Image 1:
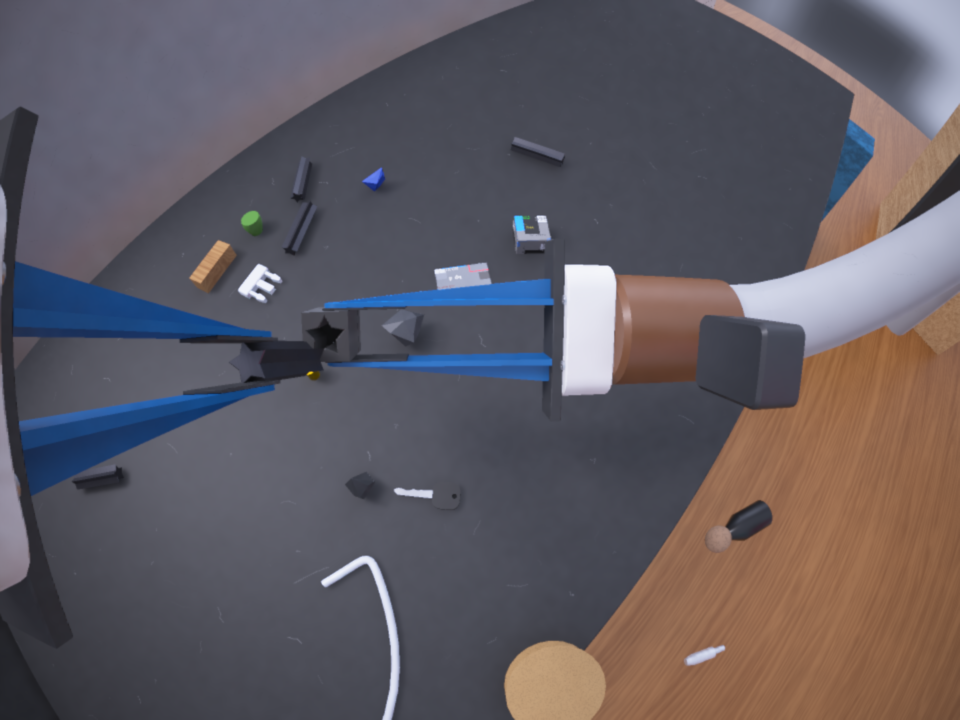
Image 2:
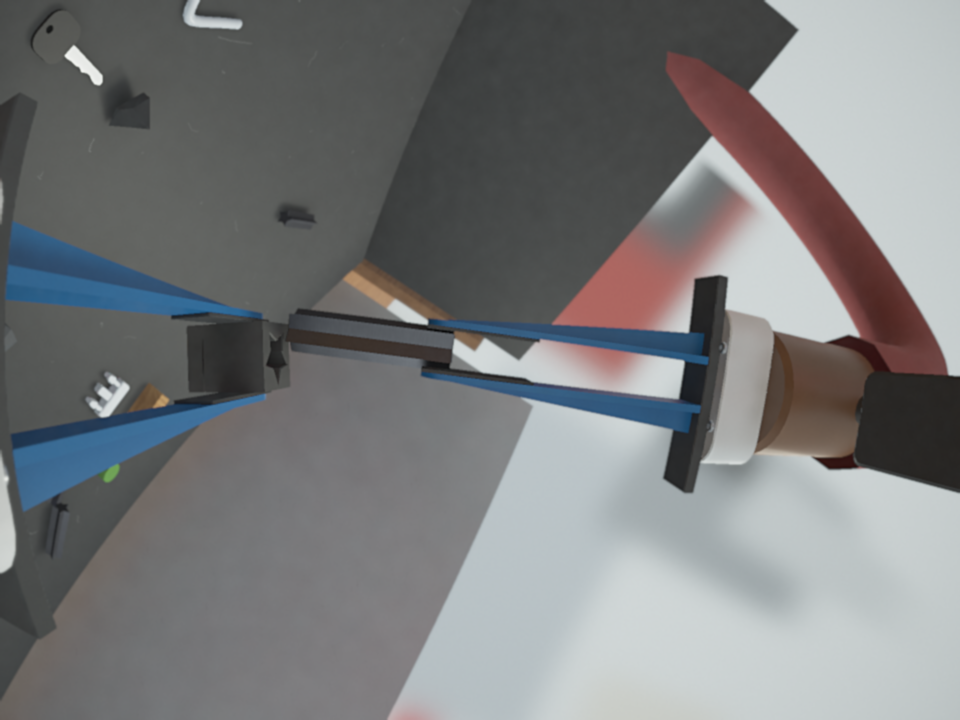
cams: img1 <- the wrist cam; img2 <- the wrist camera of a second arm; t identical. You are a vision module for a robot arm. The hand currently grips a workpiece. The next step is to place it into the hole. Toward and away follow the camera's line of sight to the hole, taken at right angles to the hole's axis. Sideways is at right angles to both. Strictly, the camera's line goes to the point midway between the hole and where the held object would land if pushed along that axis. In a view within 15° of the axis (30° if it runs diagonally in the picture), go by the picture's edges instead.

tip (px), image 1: (310, 358)
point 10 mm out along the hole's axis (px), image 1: (320, 339)
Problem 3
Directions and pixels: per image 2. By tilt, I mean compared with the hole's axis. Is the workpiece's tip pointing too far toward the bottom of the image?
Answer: No
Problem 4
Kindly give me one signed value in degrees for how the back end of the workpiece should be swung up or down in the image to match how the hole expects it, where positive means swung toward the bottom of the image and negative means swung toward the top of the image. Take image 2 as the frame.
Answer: -9.3°
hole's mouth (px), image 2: (277, 355)
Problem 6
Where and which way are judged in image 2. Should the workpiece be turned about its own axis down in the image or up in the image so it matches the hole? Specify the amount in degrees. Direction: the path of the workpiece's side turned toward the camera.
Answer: 15.5° up
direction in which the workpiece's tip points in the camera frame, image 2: [-0.98, -0.13, -0.12]
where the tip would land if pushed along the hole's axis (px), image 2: (283, 329)
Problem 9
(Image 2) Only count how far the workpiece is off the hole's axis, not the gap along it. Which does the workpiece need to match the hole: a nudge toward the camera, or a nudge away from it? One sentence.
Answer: It needs a nudge toward the camera.
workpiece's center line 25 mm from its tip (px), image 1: (290, 360)
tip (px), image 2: (291, 328)
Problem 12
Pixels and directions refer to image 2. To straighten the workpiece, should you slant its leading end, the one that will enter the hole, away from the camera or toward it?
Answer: away
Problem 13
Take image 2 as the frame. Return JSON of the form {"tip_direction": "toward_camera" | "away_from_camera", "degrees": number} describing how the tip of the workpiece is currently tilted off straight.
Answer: {"tip_direction": "toward_camera", "degrees": 5.8}
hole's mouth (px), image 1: (325, 336)
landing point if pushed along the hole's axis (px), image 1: (312, 357)
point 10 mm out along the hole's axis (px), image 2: (300, 355)
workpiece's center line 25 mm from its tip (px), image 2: (352, 336)
